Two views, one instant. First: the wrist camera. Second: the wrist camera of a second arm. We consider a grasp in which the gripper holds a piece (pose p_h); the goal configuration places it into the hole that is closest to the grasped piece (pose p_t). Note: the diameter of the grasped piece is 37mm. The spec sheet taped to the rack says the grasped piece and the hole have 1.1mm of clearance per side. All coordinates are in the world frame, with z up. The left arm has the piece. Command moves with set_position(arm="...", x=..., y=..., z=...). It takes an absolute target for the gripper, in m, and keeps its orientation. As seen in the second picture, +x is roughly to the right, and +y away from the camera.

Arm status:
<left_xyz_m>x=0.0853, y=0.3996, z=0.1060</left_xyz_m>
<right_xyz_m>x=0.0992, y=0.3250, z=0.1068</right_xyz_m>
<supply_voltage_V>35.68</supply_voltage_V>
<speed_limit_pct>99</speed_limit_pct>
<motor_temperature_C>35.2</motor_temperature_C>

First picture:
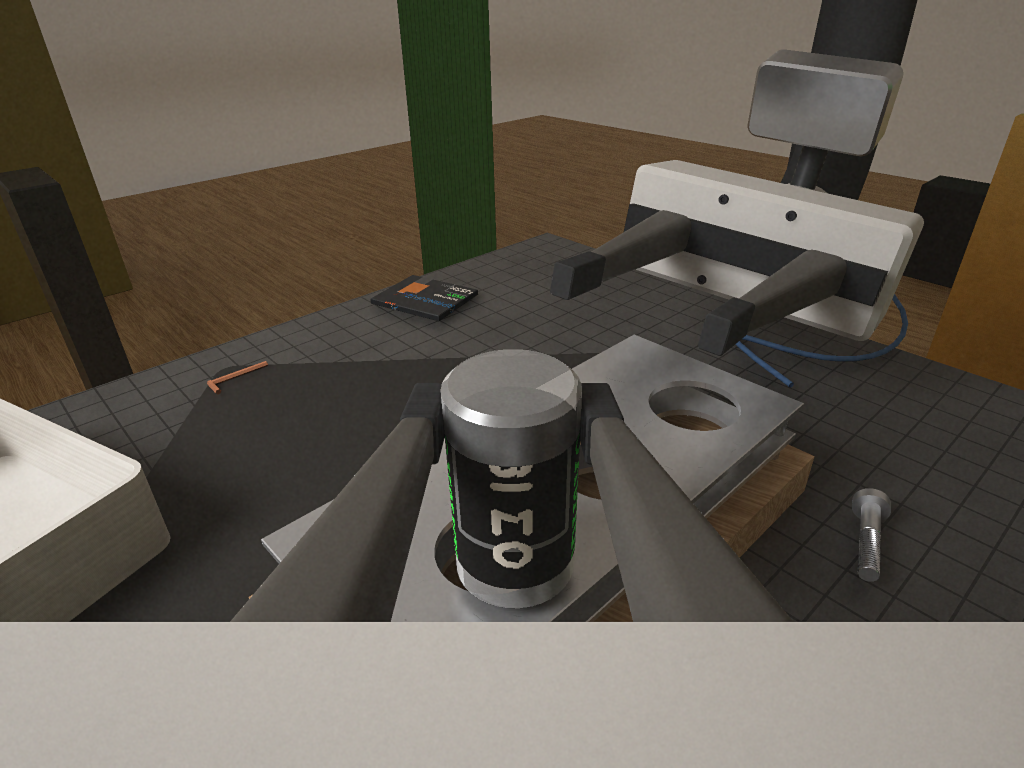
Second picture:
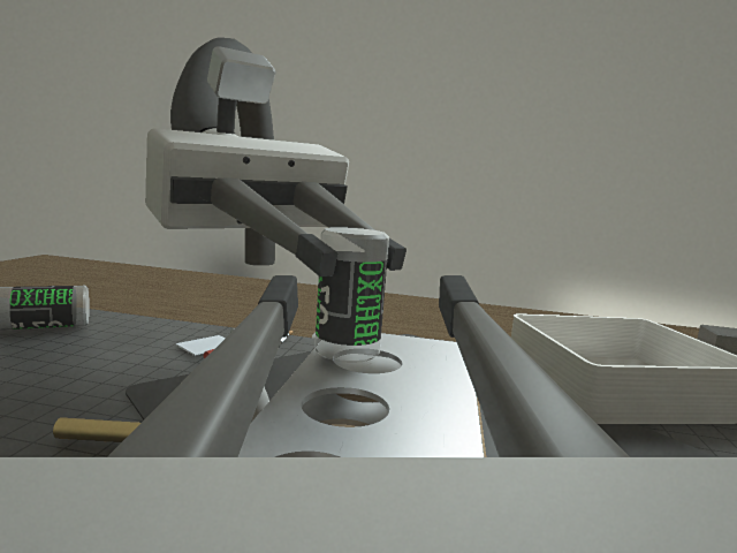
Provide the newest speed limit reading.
99%
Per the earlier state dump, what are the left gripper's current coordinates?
x=0.0853, y=0.3996, z=0.1060
